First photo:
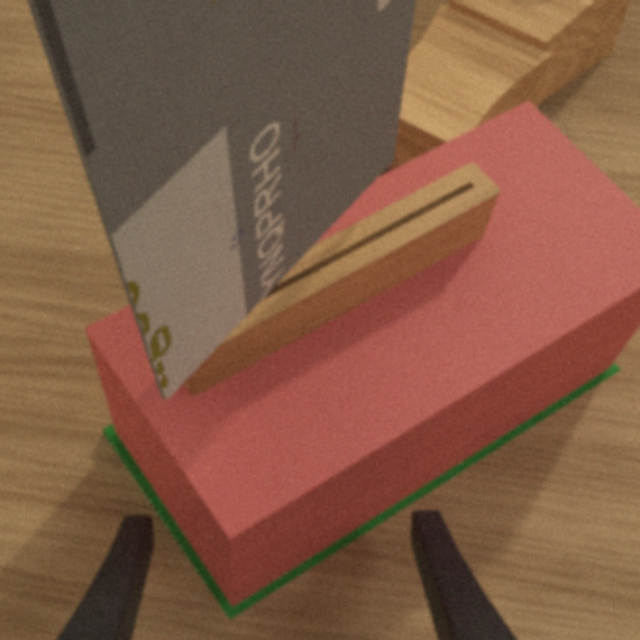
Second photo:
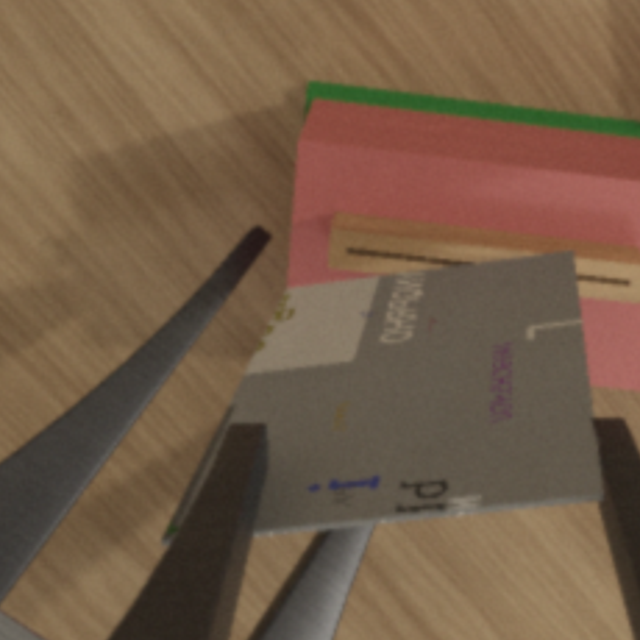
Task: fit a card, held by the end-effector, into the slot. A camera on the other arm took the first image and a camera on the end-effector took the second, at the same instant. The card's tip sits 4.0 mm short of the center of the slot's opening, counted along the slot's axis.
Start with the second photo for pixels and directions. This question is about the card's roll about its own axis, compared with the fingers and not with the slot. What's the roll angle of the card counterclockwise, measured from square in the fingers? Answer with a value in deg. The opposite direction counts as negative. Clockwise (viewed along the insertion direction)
8.7
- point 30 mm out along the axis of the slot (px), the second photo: (499, 329)
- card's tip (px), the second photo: (428, 271)
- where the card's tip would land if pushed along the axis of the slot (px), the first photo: (282, 289)
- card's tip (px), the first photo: (283, 273)
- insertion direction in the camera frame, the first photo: [-0.04, 0.40, 0.91]
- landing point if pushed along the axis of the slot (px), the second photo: (428, 263)
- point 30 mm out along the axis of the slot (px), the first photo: (363, 103)
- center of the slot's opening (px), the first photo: (340, 254)

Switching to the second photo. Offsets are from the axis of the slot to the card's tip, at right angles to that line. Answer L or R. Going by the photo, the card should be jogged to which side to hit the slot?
R

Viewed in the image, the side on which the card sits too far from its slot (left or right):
Left
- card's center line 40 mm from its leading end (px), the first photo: (276, 59)
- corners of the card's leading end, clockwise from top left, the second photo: (294, 286), (566, 250), (566, 255), (295, 291)

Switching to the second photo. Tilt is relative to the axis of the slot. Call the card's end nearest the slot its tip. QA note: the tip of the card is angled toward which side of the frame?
Right

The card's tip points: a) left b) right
b
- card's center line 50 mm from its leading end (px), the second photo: (404, 389)
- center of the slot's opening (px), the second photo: (489, 267)

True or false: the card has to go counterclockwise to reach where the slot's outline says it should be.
False.

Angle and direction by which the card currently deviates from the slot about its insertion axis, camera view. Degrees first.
16.7° counterclockwise

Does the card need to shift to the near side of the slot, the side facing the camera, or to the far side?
far

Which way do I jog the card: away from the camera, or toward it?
away

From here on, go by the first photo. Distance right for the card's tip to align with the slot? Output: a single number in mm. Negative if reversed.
8.3

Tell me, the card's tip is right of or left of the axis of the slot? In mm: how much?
left, 8.3 mm
